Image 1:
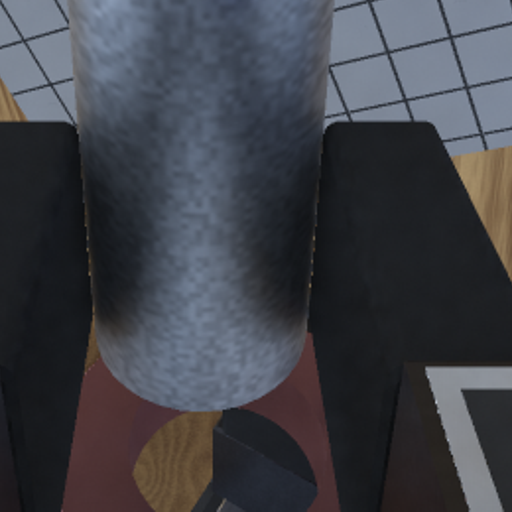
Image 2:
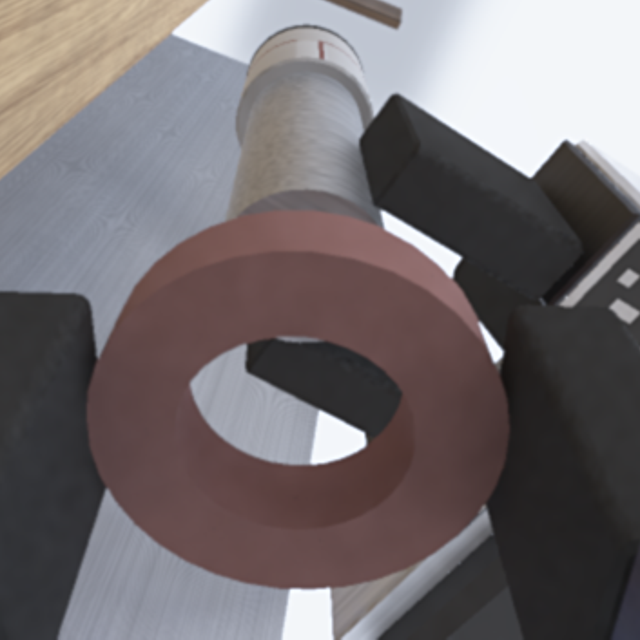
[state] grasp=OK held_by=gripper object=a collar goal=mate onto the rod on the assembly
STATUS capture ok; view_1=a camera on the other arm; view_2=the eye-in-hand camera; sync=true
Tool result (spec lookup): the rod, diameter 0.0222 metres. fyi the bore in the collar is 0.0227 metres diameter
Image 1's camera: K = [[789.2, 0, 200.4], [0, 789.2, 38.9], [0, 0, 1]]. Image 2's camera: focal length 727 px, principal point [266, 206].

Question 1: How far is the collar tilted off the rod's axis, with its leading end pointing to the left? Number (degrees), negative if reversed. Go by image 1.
-1

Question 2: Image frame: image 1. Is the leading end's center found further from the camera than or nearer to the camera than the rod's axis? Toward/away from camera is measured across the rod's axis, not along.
Nearer

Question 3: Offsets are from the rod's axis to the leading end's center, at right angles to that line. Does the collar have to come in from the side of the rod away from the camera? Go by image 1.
No

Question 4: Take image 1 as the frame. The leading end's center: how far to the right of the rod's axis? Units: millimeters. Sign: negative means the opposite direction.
+3.1
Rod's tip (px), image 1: [200, 319]
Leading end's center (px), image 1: [227, 441]
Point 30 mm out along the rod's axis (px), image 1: [200, 496]
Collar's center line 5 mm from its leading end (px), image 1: [225, 468]
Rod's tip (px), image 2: [303, 269]
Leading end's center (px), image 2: [296, 380]
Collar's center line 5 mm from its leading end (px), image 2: [295, 411]
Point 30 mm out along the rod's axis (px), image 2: [302, 437]
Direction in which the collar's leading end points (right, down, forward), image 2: [0.06, -0.38, 0.92]
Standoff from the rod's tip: 18.0 mm
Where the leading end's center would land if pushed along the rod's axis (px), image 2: [298, 291]
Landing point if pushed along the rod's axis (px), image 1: [230, 328]

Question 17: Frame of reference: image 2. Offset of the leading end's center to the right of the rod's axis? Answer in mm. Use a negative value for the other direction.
-0.7

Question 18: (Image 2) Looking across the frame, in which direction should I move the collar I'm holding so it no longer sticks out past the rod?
To the right.

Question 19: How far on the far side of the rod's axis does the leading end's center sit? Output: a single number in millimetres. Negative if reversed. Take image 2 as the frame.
+3.2

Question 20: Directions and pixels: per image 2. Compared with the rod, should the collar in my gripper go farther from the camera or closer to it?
It should go closer to the camera.
